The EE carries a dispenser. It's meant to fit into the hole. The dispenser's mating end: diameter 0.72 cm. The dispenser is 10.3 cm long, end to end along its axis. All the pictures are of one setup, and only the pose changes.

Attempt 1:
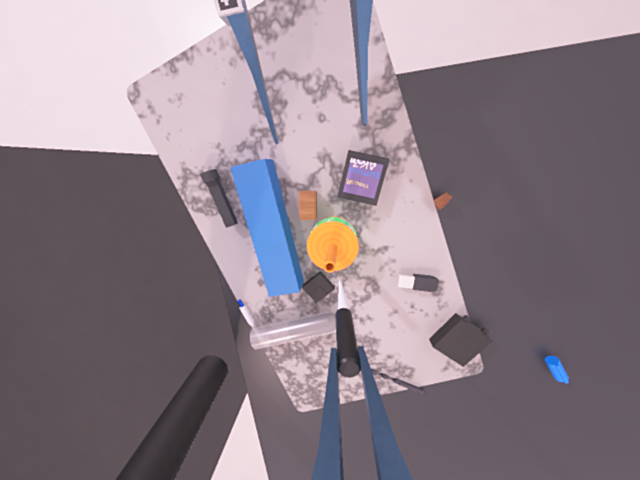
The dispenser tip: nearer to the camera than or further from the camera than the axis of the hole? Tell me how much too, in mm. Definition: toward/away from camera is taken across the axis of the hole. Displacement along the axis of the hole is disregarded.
further, 5.4 mm

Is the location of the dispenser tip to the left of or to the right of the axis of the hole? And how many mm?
right, 9.9 mm

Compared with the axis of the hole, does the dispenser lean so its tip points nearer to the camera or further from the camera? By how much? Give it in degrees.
further, 3°

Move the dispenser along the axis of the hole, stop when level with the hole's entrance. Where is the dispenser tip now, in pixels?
(340, 273)

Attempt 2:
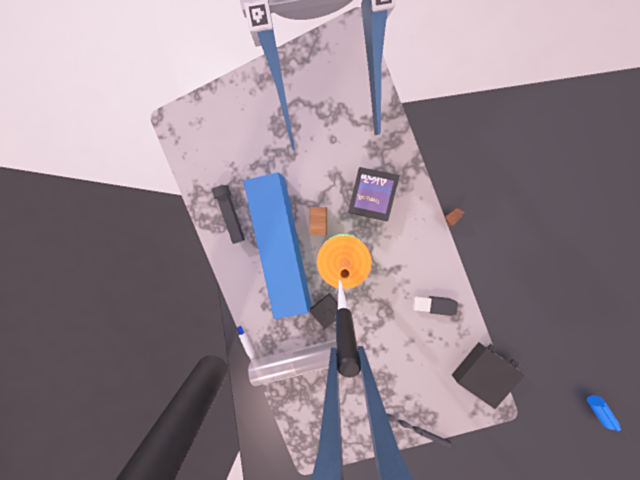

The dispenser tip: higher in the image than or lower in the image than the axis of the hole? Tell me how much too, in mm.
lower, 6.4 mm

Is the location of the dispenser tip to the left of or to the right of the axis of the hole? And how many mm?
left, 4.2 mm

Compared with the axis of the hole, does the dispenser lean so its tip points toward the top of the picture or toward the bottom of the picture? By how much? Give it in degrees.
up, 9°

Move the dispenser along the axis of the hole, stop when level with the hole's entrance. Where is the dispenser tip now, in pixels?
(340, 281)

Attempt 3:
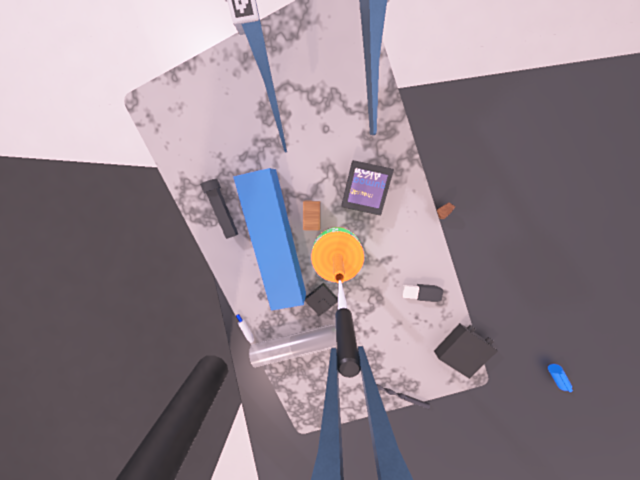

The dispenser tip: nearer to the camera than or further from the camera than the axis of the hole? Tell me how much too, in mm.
0.0 mm

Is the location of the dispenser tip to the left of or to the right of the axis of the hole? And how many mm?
0.0 mm

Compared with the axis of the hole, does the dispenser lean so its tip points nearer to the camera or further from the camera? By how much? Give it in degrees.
0°

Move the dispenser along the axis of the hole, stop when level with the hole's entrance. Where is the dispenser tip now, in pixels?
(339, 277)

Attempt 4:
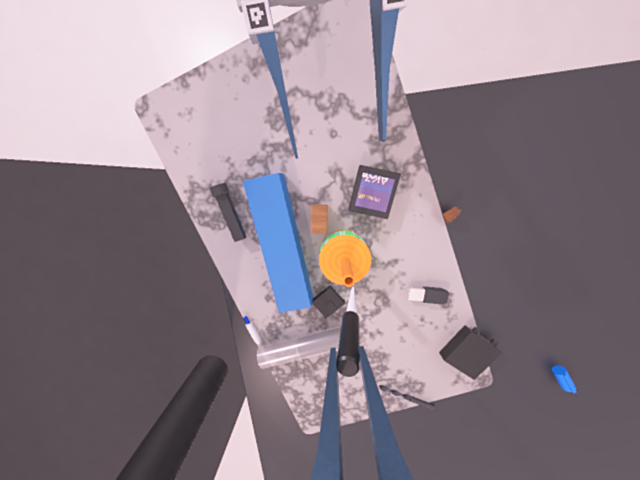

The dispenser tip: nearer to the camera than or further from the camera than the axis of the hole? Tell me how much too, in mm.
further, 1.0 mm

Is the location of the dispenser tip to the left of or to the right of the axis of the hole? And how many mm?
right, 2.2 mm

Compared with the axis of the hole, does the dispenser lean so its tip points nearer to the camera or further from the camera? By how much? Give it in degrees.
further, 5°

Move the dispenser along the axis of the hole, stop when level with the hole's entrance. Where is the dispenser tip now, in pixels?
(351, 281)

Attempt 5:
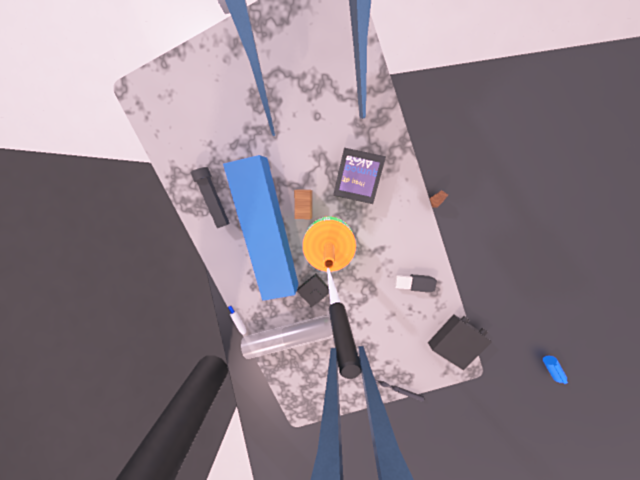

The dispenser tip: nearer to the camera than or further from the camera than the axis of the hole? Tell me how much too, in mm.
further, 1.5 mm

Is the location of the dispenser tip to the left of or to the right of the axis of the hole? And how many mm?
left, 0.8 mm

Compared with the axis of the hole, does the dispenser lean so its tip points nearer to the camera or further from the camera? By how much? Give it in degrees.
nearer, 7°

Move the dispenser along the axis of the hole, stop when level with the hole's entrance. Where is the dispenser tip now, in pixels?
(328, 265)

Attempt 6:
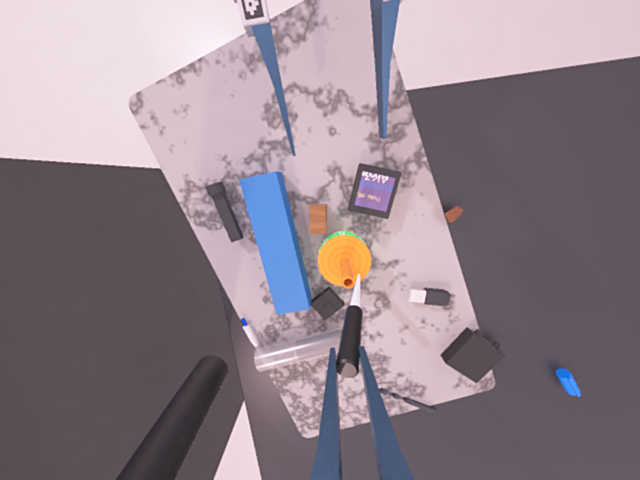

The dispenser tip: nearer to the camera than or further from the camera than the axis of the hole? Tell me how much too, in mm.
nearer, 7.5 mm

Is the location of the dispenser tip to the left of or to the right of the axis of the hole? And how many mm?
right, 10.5 mm

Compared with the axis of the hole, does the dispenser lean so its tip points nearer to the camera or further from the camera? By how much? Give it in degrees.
nearer, 2°

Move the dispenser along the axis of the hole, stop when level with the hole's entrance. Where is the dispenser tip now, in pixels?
(358, 272)

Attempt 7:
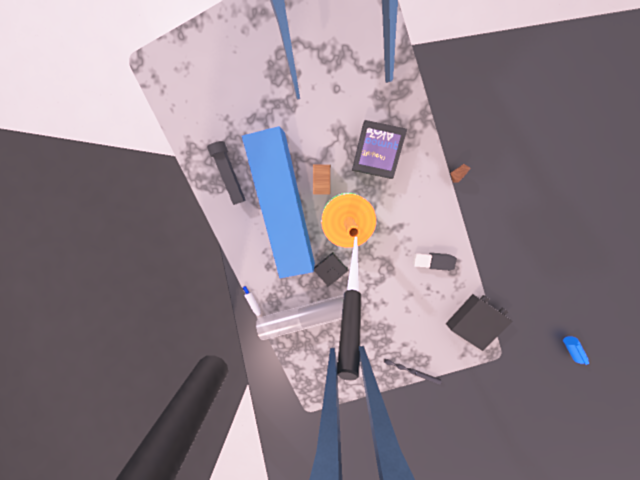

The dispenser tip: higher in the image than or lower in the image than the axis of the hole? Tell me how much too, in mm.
higher, 0.3 mm

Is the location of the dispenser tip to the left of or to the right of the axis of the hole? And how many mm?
left, 0.2 mm

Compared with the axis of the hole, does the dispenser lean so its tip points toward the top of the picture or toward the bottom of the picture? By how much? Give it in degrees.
up, 27°

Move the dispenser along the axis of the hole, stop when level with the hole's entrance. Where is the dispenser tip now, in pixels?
(353, 232)

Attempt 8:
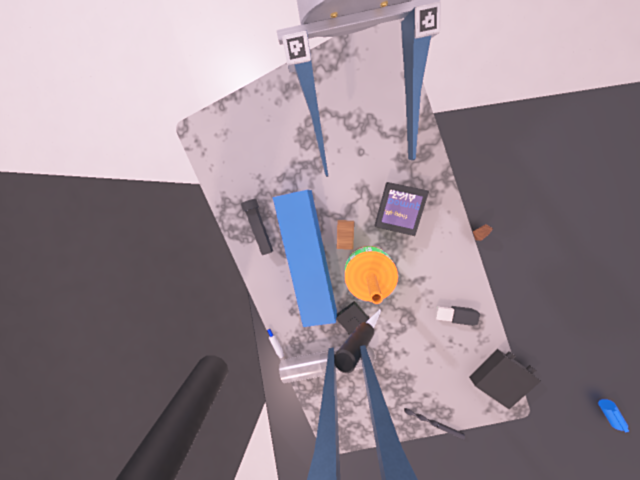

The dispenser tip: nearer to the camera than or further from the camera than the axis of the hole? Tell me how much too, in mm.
further, 3.7 mm

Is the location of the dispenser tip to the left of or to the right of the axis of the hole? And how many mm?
right, 0.3 mm

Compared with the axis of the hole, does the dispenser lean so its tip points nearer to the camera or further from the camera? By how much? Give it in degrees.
further, 16°

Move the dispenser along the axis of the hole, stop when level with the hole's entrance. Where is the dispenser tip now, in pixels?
(377, 302)
